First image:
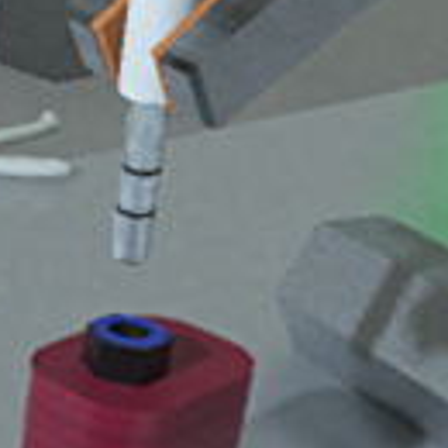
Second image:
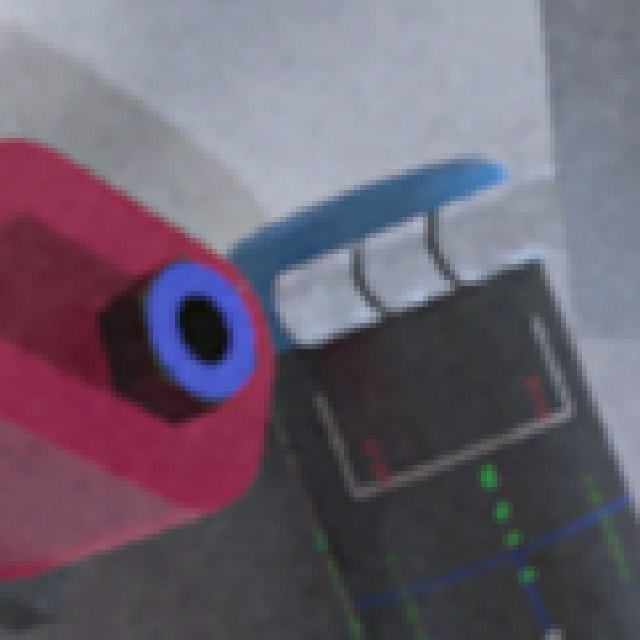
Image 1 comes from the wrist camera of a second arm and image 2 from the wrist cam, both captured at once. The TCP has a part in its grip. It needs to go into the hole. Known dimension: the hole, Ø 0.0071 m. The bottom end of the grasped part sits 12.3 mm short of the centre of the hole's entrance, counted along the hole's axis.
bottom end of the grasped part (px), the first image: [128, 257]
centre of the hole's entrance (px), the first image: [129, 330]
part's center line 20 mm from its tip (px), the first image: [144, 148]
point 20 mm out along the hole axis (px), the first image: [146, 218]
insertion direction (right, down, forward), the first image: [-0.07, 0.92, 0.39]
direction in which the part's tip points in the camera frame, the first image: [-0.03, 0.85, 0.52]
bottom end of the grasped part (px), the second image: [291, 311]
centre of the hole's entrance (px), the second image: [203, 329]
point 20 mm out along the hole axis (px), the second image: [358, 259]
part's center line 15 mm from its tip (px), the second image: [432, 254]
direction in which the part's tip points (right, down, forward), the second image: [-0.89, 0.34, 0.32]
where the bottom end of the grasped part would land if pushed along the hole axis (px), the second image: [198, 352]
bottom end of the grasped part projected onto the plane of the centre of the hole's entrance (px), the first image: [118, 324]
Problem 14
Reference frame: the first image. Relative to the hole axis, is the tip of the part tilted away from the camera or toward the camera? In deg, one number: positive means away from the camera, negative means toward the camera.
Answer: 8
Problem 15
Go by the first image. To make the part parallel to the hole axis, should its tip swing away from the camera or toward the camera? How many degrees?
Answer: toward, 8°
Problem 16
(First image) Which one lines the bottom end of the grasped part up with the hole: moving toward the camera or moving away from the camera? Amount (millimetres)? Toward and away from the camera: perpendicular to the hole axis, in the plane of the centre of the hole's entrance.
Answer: toward, 1 mm
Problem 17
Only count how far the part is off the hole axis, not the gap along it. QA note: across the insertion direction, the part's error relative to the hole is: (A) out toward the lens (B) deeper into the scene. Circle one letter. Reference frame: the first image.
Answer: B
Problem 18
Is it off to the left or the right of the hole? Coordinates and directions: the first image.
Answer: left
